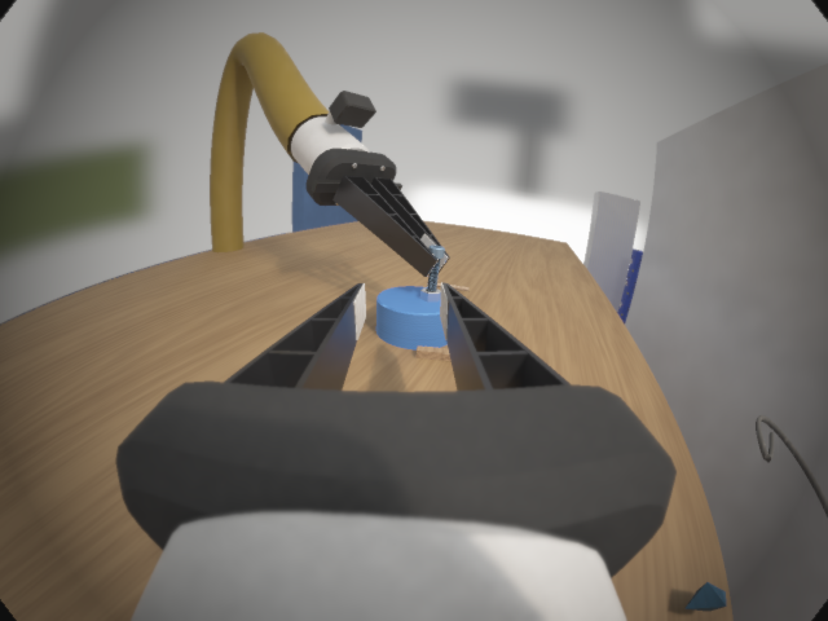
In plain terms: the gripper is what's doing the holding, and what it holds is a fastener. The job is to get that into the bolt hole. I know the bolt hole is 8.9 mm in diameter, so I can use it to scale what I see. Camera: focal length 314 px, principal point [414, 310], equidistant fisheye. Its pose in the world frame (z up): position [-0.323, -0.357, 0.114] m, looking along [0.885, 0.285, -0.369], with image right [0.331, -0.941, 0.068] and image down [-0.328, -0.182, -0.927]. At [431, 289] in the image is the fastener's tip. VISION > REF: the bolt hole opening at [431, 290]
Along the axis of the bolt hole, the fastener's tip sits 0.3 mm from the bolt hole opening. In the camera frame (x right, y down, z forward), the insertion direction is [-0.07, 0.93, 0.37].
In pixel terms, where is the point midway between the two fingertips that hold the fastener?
[437, 267]
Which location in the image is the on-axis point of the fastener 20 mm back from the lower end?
[434, 265]
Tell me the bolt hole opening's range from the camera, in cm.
25.2 cm
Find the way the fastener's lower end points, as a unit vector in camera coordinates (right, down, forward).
[-0.10, 0.91, 0.40]
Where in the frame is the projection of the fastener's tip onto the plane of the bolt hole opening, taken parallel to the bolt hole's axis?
[431, 289]
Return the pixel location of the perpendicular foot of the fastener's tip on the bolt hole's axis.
[431, 289]
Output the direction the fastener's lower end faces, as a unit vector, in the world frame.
[0.02, 0.04, -1.00]
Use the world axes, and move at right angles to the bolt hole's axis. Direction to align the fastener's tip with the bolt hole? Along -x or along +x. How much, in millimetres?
Unclear from this view: probably between 4 mm -x and 8 mm +x. A closer look or another angle would help.
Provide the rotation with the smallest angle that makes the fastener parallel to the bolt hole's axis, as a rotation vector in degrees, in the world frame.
[-2, 1, 0]
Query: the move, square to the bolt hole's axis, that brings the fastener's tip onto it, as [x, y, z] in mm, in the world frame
[-1.3, 0.1, 0.0]
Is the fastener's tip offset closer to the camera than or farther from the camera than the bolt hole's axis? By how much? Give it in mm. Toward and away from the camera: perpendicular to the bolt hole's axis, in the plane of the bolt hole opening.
Hard to tell from this view: probably between 10 mm closer and 5 mm farther. A closer look or another angle would help.
